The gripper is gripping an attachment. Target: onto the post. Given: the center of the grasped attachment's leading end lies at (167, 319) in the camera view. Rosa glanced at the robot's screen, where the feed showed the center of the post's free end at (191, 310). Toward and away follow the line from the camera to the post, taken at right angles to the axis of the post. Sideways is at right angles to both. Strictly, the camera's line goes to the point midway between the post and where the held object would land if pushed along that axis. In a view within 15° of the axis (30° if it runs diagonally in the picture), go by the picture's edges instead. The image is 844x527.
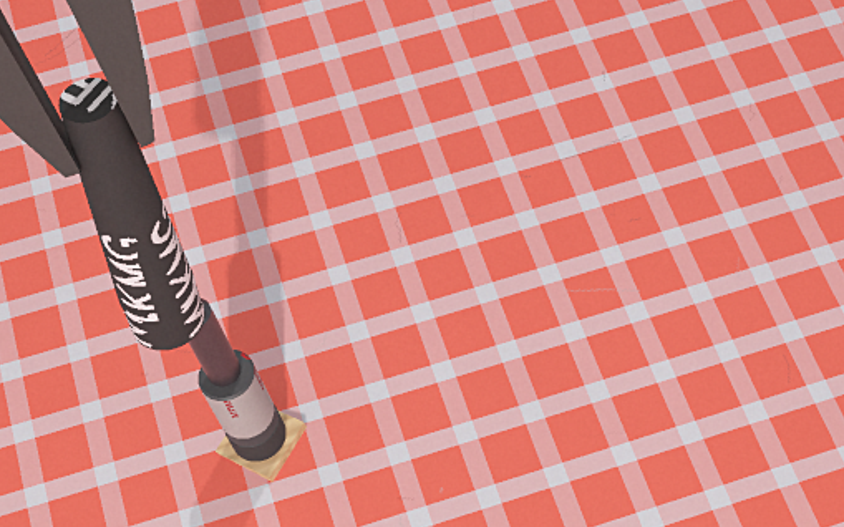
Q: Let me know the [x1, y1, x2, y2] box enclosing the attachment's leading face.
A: [130, 288, 204, 351]
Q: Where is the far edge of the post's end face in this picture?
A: (186, 301)
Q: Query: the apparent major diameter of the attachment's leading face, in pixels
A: 76 px
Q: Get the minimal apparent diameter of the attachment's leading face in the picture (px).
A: 61 px
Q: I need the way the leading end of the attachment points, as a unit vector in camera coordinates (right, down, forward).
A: [0.07, 0.61, 0.79]
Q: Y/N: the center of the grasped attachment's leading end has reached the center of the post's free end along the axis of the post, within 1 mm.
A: yes
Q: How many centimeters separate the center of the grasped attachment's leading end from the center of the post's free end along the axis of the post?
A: 0.09 cm
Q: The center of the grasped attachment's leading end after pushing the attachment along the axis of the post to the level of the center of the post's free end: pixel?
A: (168, 321)
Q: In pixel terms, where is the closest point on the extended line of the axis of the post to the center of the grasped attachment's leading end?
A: (190, 308)
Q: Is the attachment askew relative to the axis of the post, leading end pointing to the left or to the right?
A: left
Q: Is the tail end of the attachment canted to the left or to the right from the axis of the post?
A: right
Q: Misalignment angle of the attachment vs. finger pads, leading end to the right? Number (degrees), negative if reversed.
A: -5
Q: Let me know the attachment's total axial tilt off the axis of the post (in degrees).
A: 5°
